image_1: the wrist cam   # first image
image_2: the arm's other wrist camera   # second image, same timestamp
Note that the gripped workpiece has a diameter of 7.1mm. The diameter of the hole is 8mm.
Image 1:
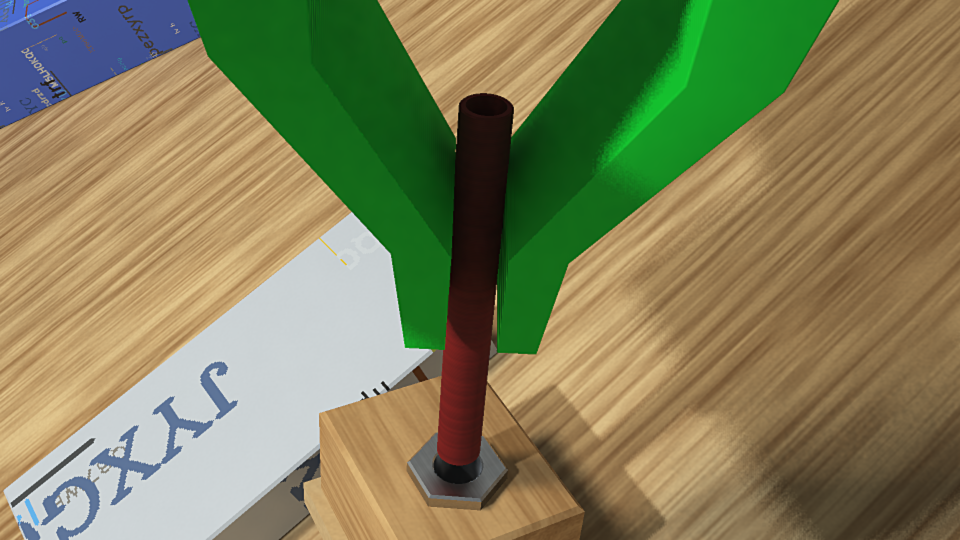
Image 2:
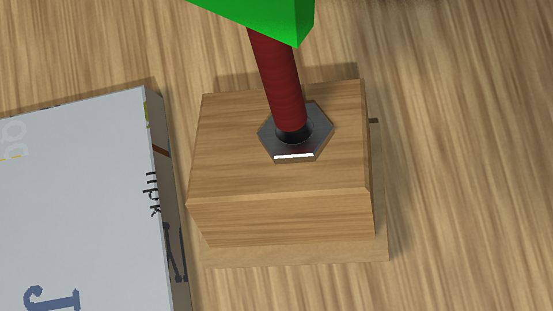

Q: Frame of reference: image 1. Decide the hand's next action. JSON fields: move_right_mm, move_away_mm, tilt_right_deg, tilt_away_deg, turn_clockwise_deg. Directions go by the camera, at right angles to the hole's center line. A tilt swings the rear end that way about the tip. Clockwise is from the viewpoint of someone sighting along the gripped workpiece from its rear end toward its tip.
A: {"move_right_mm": 0.1, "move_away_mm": -0.2, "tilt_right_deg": 0, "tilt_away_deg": 0, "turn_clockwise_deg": 0}
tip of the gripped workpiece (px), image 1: x=458, y=449
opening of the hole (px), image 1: x=457, y=464
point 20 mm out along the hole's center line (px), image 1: x=464, y=375
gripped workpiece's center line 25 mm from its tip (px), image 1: x=468, y=333
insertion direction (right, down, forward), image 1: [-0.07, 0.80, 0.60]
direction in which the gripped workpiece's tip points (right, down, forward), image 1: [-0.07, 0.79, 0.60]
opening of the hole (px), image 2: x=294, y=128
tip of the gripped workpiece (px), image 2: x=290, y=118
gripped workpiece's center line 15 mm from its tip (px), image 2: x=277, y=68
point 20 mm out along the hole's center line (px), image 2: x=276, y=62
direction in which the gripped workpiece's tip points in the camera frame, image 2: [0.19, 0.59, 0.79]
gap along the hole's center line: 0.0034 m
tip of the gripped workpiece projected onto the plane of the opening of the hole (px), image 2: x=293, y=128
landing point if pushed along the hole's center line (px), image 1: x=457, y=463

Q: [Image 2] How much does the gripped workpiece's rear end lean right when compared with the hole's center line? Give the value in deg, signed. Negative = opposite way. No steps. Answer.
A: 0
